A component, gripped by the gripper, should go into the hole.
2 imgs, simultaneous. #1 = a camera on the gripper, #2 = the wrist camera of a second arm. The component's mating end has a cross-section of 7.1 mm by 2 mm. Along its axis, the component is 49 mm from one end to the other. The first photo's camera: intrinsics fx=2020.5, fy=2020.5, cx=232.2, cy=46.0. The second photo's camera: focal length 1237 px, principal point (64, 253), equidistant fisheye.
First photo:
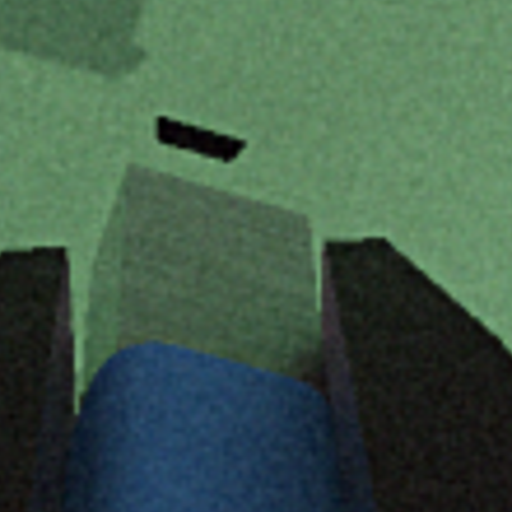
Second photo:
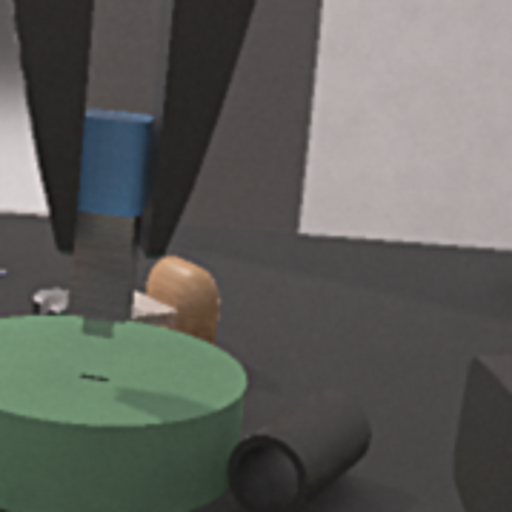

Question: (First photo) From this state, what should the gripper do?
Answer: It's lined up and straight, so push it straight in.
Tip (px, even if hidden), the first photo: (199, 205)
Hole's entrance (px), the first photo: (198, 140)
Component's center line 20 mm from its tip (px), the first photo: (200, 357)
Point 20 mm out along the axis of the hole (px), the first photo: (201, 276)
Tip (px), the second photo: (97, 335)
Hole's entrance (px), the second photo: (94, 377)
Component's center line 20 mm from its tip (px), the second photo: (105, 248)
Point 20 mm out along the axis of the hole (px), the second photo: (101, 293)
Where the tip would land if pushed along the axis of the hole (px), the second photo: (94, 377)
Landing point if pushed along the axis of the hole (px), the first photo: (198, 141)
